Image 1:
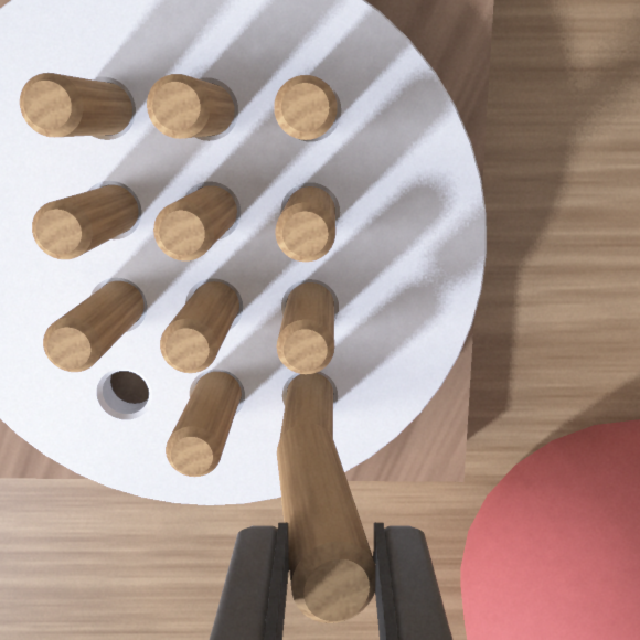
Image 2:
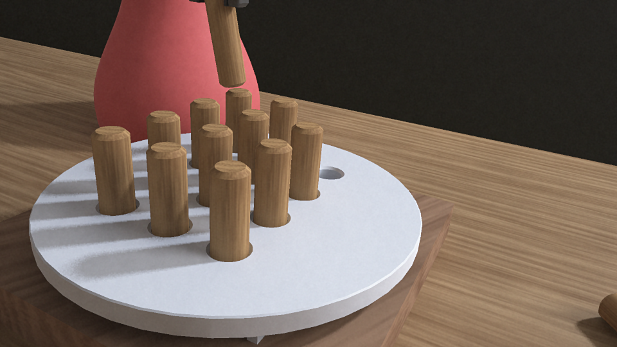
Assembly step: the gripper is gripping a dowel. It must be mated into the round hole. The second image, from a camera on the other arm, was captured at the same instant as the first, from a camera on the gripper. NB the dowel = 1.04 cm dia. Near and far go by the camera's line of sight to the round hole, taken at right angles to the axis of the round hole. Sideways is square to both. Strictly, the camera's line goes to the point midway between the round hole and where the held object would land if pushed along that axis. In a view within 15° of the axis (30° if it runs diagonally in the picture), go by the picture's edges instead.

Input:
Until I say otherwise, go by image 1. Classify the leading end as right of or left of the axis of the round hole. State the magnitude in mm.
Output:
right, 37.2 mm
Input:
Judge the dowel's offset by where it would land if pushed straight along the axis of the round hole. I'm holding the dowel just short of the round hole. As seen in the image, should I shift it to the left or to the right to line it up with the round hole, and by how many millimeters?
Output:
To the left, 37.2 mm
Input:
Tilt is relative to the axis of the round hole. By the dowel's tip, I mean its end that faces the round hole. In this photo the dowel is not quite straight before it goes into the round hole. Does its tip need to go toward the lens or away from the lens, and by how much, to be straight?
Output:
Toward the lens, 8°
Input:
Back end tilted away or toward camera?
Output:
toward
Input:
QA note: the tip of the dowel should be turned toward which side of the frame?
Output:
Right
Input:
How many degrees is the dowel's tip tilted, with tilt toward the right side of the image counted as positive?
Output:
-5°
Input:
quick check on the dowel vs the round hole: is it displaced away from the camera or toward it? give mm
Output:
toward the camera, 19.6 mm
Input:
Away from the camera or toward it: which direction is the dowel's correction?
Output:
Away from the camera.
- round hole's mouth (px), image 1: (124, 394)
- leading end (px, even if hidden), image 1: (305, 448)
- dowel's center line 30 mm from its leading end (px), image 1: (329, 555)
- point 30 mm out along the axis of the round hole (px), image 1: (64, 473)
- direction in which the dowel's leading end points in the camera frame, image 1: [-0.14, -0.11, 0.98]
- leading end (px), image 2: (233, 85)
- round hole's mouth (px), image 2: (328, 172)
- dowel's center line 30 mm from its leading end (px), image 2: (219, 3)
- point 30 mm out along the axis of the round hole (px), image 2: (336, 95)
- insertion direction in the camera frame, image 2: [-0.08, 0.91, 0.41]
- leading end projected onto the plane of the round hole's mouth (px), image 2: (232, 149)
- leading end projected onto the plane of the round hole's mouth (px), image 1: (310, 381)
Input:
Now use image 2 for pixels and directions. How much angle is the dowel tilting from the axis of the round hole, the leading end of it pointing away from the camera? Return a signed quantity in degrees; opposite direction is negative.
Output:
1
